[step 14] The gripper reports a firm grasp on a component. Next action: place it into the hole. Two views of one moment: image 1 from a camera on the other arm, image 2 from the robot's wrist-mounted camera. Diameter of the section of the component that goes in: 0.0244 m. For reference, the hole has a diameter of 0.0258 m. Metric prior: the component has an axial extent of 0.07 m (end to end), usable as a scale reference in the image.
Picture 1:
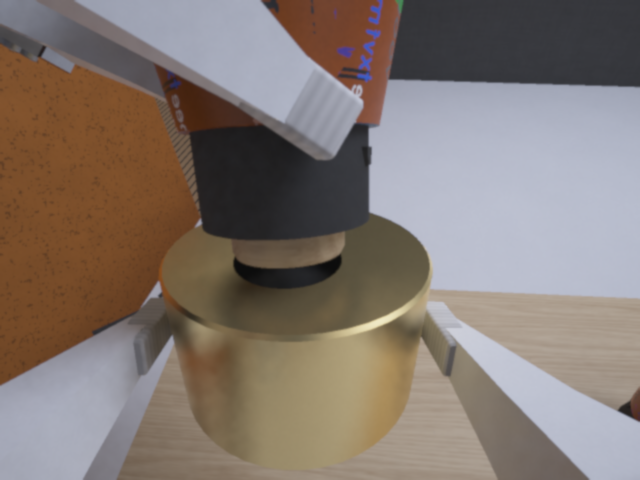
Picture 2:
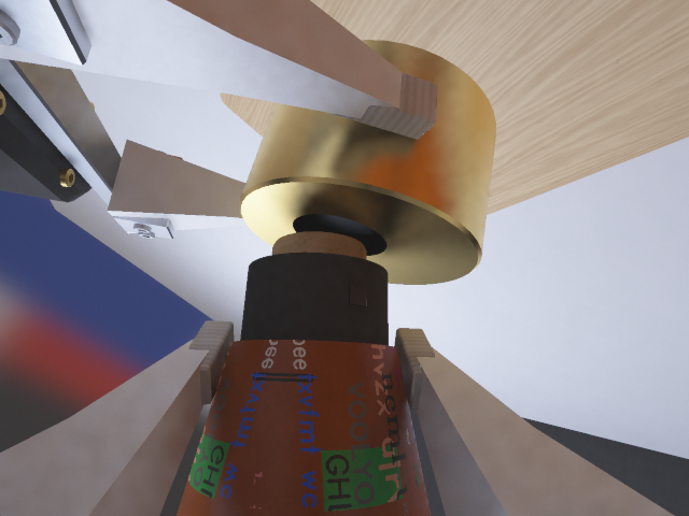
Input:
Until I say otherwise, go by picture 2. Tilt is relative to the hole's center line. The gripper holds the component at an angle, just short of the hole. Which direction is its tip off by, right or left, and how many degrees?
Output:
Left, 11.7 degrees
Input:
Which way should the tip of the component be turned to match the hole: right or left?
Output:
Right
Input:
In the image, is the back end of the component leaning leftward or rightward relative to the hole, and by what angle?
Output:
Rightward, 11.7°
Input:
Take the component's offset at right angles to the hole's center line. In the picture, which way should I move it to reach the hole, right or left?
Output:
right
